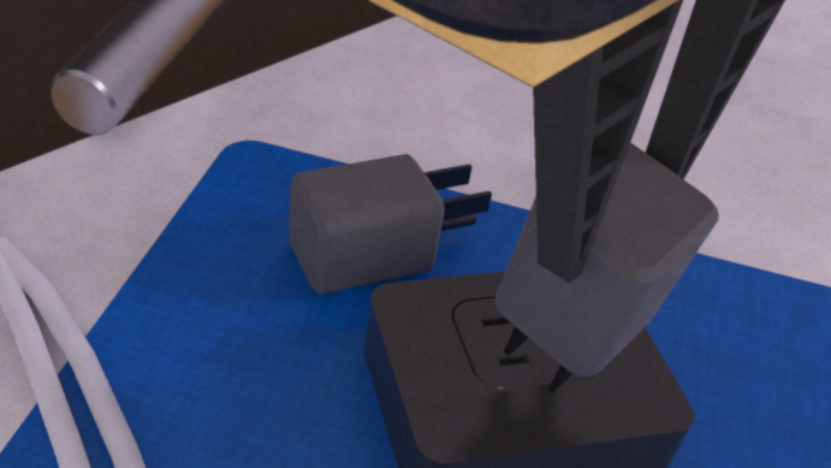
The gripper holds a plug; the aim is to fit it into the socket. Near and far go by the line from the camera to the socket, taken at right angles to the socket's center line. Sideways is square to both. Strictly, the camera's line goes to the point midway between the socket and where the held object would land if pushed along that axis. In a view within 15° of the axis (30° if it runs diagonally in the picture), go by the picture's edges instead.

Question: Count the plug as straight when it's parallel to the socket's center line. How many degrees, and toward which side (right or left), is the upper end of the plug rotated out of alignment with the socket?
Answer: 5° to the right

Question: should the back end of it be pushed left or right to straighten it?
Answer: left

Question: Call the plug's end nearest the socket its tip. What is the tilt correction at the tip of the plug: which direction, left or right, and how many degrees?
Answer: Right, 5°

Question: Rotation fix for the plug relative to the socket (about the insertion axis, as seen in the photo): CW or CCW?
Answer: CW

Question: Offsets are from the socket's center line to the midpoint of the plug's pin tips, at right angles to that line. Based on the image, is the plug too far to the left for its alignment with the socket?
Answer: No

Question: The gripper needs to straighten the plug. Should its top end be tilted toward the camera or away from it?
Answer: away

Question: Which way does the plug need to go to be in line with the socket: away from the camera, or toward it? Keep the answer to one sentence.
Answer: It needs to go away from the camera.
